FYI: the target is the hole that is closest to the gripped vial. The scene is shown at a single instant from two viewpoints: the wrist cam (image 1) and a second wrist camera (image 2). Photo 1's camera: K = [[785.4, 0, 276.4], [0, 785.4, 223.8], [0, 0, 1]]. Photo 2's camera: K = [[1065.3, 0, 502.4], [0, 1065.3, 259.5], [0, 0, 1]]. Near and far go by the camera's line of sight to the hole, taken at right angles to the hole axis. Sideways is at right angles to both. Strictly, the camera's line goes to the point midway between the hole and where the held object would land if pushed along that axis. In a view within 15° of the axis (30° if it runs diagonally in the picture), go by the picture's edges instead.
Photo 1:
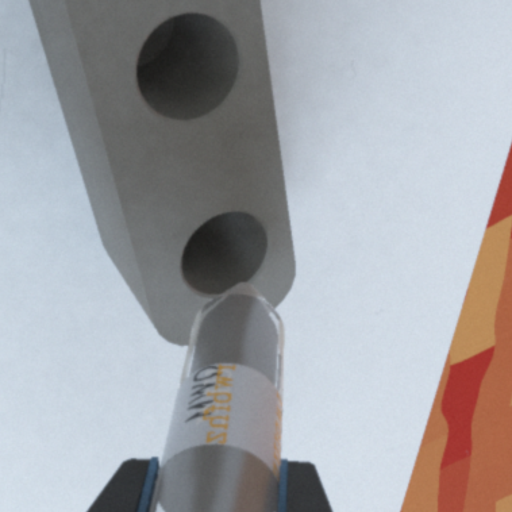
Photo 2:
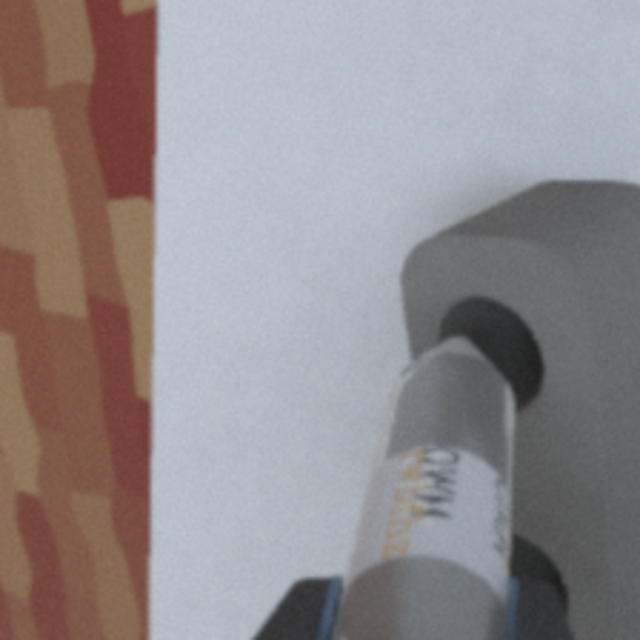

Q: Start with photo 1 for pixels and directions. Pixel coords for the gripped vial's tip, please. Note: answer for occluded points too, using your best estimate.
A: [244, 291]
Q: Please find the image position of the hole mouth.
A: [226, 255]
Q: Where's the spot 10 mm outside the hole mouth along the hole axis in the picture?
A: [244, 275]
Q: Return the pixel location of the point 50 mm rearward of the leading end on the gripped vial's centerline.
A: [225, 430]
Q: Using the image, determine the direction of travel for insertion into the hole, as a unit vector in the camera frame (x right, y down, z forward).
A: [-0.47, -0.45, 0.76]
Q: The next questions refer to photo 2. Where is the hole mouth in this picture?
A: [487, 357]
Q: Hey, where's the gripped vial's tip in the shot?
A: [458, 348]
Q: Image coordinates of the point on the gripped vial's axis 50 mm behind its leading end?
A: [433, 537]
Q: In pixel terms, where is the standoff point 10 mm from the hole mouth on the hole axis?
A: [457, 378]
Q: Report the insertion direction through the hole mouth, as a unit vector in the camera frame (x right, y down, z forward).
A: [0.52, -0.30, 0.80]
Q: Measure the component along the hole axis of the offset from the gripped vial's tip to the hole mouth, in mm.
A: 8.9 mm
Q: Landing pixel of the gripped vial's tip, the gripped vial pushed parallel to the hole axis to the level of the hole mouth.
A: [485, 331]
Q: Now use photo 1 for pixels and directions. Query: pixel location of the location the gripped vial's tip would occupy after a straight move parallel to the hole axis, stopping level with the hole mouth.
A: [228, 273]
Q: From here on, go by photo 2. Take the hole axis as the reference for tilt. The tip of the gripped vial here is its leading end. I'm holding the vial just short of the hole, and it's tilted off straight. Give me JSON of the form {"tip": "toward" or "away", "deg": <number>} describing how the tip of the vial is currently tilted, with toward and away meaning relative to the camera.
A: {"tip": "away", "deg": 20}
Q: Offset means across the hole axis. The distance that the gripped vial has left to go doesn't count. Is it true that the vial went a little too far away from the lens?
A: No
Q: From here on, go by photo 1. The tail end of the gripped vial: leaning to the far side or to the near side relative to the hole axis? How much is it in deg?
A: near side, 21°
